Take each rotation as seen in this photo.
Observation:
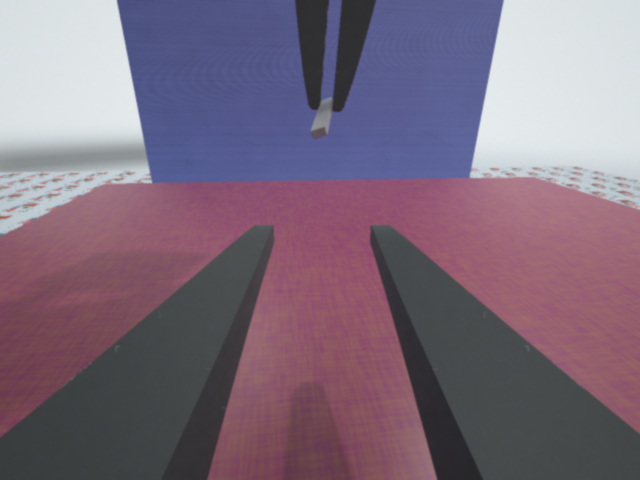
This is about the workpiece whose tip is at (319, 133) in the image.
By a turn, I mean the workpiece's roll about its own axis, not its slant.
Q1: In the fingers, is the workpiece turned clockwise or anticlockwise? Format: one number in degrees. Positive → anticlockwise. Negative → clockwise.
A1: +24.0
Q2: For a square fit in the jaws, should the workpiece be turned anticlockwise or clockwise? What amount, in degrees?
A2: Clockwise, 24.0 degrees
